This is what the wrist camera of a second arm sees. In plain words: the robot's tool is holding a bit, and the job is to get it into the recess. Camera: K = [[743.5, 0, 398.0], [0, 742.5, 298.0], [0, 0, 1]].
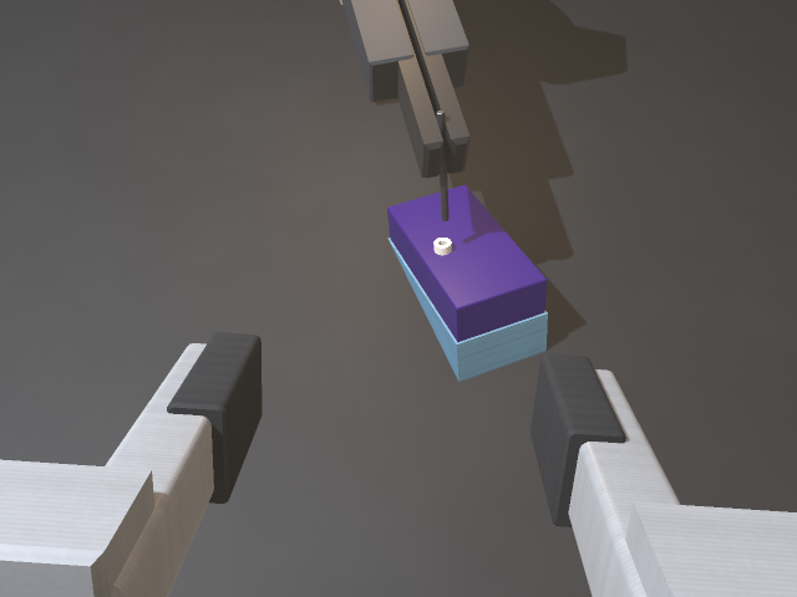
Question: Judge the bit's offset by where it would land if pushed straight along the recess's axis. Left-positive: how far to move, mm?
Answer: 2 mm

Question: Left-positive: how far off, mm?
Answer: -2 mm

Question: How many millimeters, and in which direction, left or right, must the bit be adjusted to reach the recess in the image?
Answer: 2 mm, left

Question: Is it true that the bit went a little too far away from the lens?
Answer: No

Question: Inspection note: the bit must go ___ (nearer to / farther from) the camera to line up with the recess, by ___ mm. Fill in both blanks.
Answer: Farther from, 1 mm

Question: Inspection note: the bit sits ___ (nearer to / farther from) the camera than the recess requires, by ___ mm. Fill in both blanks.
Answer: Nearer to, 1 mm
